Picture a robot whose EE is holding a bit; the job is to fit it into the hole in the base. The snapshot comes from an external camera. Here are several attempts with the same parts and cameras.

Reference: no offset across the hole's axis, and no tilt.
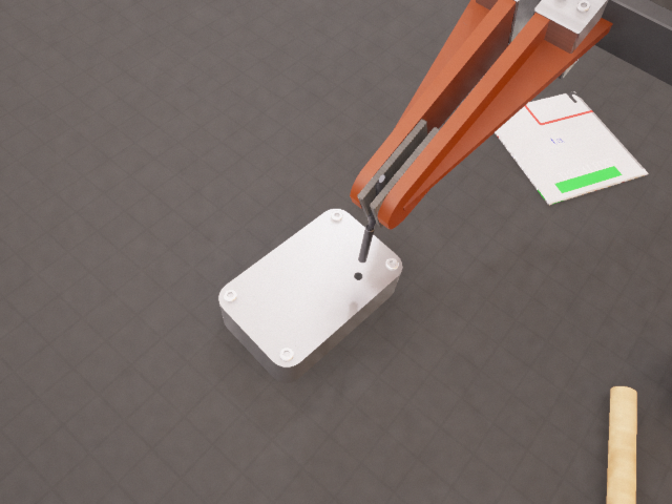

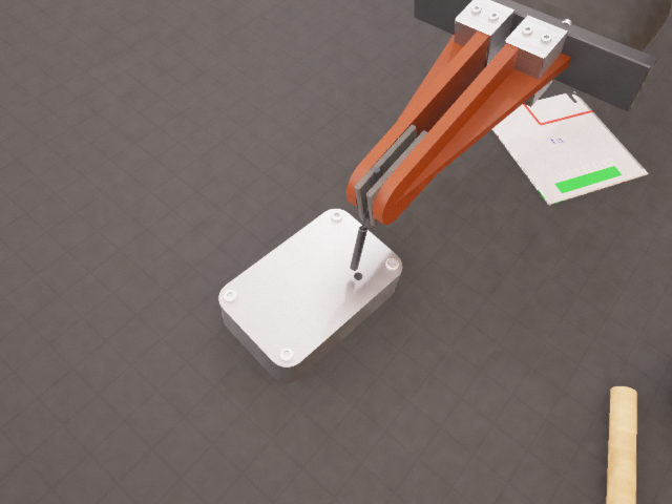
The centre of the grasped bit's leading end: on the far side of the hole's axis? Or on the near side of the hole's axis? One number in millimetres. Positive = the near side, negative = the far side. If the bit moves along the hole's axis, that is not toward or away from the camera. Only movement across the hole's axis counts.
-0.3
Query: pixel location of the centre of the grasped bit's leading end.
(353, 268)
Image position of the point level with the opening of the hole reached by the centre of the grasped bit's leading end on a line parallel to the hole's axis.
(352, 274)
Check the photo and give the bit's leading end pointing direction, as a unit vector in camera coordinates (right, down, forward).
[-0.14, 0.71, 0.69]
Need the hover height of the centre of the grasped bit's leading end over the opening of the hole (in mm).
4.9 mm

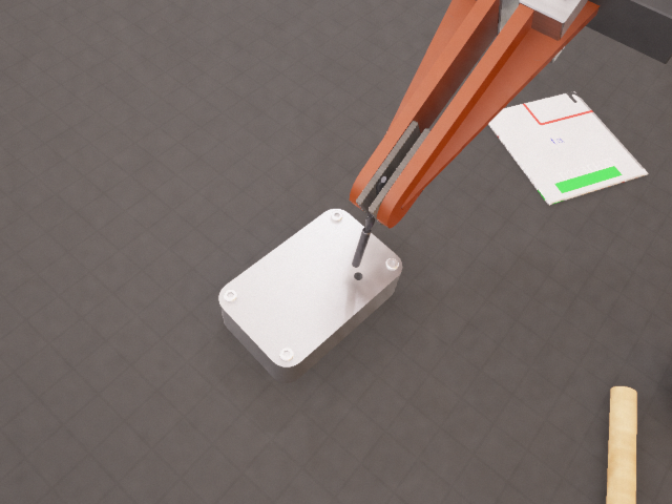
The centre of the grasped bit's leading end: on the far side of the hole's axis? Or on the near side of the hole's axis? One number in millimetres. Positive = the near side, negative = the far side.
-1.4
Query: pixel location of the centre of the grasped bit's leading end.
(355, 264)
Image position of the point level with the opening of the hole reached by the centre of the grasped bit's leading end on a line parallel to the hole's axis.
(353, 272)
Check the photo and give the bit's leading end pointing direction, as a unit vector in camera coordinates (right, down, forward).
[-0.16, 0.60, 0.79]
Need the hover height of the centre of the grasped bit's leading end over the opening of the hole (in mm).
6.3 mm

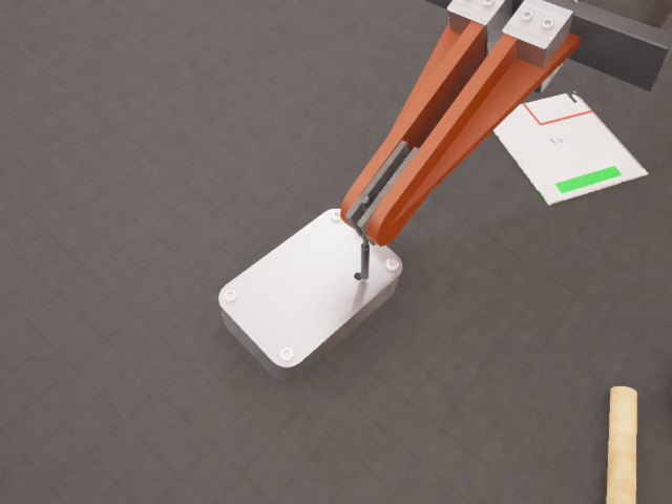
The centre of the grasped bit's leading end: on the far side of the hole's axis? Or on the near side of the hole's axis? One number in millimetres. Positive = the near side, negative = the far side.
0.6
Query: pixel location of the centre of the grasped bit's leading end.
(364, 276)
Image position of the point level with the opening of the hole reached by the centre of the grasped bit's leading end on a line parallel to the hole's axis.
(364, 278)
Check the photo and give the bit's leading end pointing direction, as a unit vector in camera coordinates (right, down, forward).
[0.04, 0.56, 0.83]
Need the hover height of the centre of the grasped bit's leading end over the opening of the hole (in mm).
2.0 mm

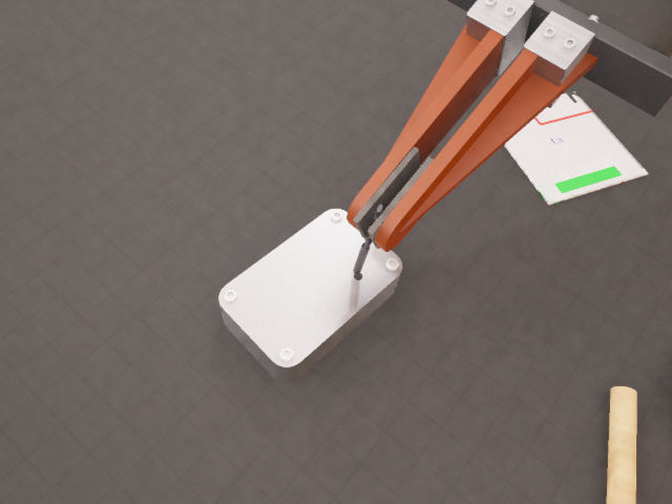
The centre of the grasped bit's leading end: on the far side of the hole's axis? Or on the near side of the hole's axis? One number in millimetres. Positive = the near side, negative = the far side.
-2.1
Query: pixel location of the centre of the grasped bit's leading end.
(356, 270)
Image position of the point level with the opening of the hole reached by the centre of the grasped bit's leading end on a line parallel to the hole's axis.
(356, 271)
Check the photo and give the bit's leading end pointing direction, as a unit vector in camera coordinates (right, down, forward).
[-0.12, 0.46, 0.88]
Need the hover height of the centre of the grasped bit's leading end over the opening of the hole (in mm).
0.5 mm

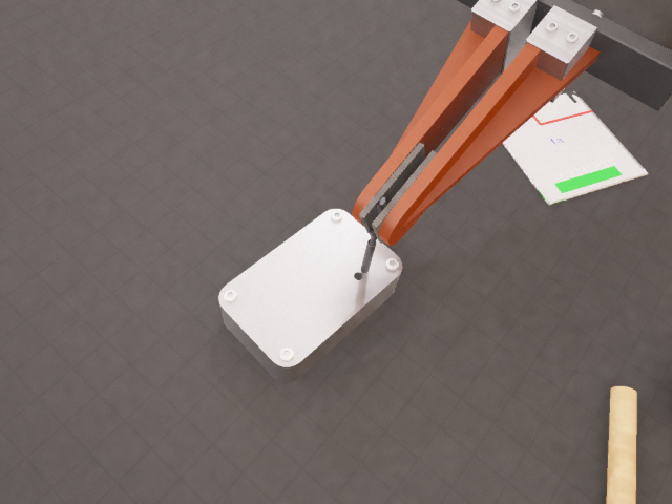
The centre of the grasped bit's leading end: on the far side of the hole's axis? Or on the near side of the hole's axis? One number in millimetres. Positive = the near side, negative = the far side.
-3.2
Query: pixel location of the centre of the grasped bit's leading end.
(364, 269)
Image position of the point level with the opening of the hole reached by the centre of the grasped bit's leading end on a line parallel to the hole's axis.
(364, 271)
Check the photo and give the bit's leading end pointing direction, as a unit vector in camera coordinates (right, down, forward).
[-0.08, 0.50, 0.86]
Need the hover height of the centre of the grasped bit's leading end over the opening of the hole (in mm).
1.0 mm

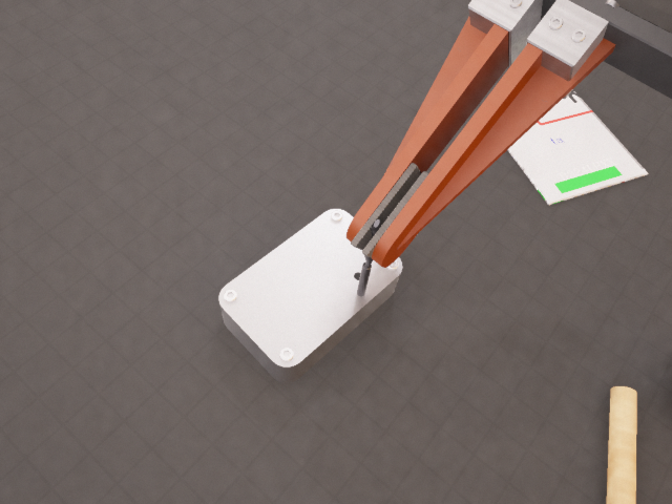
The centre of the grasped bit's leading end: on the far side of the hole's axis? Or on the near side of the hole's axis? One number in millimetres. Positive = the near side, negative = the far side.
7.7
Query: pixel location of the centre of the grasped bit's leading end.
(360, 293)
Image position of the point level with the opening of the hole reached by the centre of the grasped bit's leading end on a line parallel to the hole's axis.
(360, 293)
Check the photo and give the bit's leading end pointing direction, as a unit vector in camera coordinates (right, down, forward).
[-0.07, 0.53, 0.84]
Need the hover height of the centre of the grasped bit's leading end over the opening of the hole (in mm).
0.2 mm

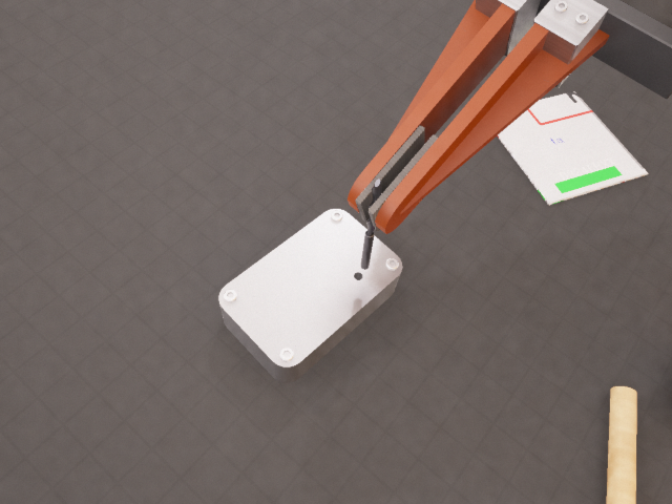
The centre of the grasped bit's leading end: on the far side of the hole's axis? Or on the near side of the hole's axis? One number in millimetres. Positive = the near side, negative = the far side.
1.0
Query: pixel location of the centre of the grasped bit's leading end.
(364, 266)
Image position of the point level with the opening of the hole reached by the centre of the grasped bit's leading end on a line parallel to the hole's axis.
(361, 279)
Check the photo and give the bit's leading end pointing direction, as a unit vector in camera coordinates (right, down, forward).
[-0.04, 0.57, 0.82]
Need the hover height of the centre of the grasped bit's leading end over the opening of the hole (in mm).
10.4 mm
